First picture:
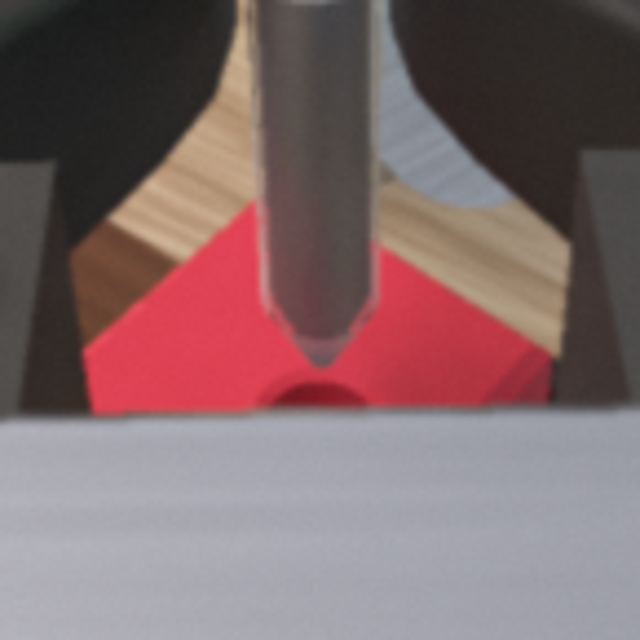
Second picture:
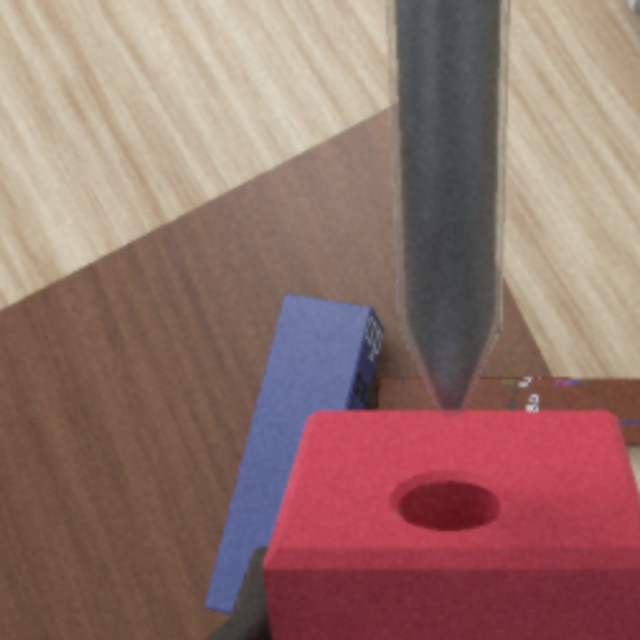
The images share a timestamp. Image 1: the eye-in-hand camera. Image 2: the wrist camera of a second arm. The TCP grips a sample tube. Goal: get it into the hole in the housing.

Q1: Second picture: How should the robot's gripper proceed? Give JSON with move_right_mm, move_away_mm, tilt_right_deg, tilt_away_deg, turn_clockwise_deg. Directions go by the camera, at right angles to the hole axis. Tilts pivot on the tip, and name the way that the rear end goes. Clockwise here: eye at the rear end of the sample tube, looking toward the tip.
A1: {"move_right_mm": -0.2, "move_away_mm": 0.3, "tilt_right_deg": 0, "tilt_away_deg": 0, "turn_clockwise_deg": 0}

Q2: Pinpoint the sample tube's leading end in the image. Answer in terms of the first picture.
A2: (321, 357)

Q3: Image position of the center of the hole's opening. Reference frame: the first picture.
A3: (319, 427)

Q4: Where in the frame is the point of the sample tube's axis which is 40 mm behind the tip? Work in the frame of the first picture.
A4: (314, 71)

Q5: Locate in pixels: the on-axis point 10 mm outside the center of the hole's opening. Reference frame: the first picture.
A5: (318, 369)

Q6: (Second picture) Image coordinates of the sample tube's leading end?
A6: (451, 411)

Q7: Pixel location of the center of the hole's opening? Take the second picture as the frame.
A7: (449, 499)

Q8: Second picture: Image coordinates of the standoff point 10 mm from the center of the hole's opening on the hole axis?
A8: (449, 426)

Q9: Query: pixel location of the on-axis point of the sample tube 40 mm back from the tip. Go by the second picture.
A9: (447, 13)

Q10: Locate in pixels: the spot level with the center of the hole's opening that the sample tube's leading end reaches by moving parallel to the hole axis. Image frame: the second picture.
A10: (451, 500)

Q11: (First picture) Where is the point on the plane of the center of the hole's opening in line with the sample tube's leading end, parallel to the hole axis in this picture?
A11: (323, 427)
